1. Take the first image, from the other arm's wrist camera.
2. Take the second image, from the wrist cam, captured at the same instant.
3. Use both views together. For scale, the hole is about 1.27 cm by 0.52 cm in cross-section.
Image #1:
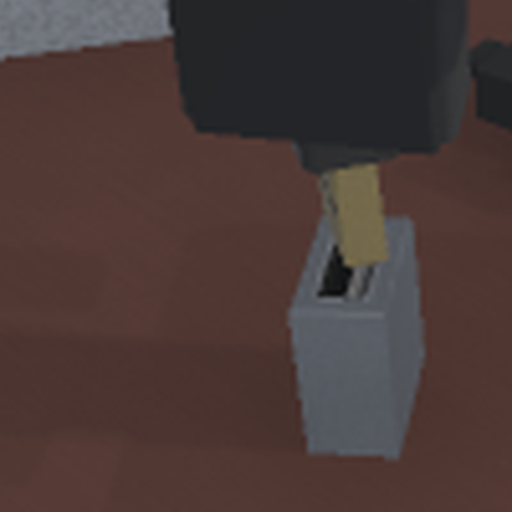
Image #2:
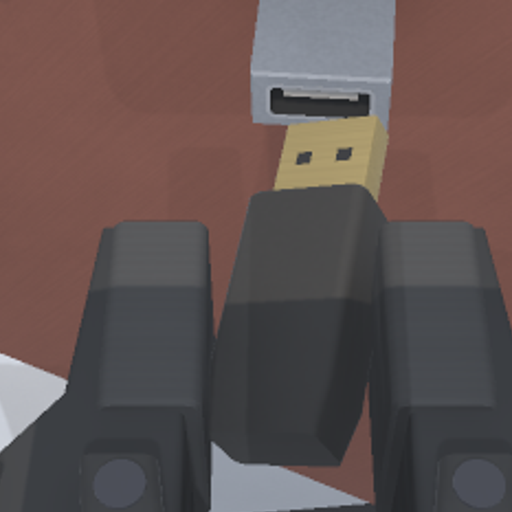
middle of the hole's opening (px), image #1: (352, 262)
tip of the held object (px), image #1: (356, 238)
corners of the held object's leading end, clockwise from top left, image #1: (324, 217), (365, 208), (389, 261), (346, 270)
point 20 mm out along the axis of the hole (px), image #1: (334, 104)
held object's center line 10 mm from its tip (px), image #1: (344, 154)
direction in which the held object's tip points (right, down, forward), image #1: [0.05, 0.83, 0.55]
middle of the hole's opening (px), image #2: (320, 103)
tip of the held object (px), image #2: (338, 129)
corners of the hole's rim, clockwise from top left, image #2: (270, 87), (370, 93), (369, 119), (270, 113)
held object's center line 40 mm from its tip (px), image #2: (277, 429)
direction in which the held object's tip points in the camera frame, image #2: [0.20, -0.82, 0.53]
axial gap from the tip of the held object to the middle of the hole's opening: 5.2 mm
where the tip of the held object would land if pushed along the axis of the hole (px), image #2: (340, 97)
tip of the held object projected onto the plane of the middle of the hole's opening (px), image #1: (360, 277)
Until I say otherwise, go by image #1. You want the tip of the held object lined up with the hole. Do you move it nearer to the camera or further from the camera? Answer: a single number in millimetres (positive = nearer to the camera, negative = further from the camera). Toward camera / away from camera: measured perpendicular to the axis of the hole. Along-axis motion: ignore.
-2.9
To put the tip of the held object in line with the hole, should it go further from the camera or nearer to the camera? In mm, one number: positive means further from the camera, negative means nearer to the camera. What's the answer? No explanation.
+2.9
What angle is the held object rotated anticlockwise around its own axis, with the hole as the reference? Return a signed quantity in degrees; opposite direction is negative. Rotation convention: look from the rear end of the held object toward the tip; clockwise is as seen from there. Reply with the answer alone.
+23
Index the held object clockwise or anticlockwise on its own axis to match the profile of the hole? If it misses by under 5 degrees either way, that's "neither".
clockwise
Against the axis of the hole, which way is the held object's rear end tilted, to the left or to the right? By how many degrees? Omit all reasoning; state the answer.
left, 2 degrees
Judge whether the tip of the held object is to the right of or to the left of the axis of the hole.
right
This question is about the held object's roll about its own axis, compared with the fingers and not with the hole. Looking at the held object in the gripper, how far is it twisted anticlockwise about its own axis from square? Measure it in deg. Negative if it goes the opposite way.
+25
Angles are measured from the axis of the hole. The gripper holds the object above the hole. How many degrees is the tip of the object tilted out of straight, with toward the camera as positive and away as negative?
+7°
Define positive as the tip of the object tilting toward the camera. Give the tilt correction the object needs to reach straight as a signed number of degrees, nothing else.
-7
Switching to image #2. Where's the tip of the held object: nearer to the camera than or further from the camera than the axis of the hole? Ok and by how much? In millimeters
nearer, 1.5 mm
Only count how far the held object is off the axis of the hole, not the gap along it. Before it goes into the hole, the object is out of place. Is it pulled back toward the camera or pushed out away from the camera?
Pulled back
